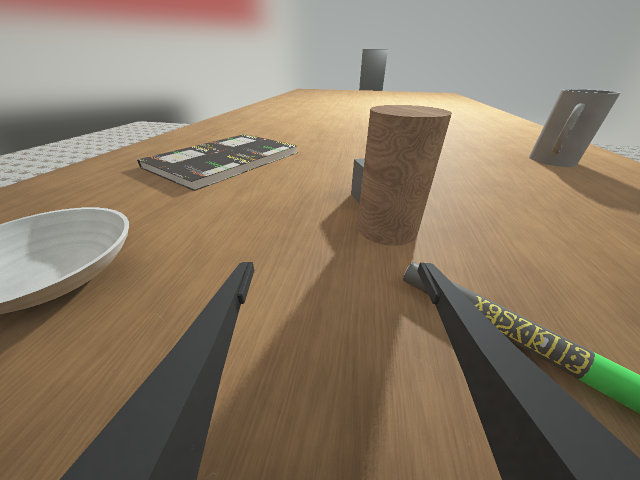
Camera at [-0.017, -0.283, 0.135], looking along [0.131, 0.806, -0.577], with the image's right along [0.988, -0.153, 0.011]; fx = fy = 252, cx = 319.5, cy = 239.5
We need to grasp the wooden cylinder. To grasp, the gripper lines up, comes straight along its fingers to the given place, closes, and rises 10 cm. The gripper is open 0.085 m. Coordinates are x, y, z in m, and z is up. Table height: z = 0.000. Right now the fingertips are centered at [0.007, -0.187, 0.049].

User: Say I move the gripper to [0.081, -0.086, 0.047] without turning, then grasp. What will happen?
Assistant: It's held firmly, and lifts cleanly.

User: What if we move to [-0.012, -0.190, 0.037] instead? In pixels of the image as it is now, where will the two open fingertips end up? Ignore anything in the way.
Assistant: [219, 288] and [381, 289]

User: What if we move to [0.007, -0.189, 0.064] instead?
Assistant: [249, 242] and [427, 242]

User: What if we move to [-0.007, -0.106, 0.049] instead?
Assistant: [242, 198] and [352, 198]

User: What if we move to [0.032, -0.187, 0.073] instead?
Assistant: [301, 221] and [479, 222]

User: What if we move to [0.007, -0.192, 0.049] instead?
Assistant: [253, 272] and [422, 272]

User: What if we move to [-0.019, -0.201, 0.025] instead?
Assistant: [206, 322] and [371, 322]

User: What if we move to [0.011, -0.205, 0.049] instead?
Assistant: [260, 289] and [443, 290]
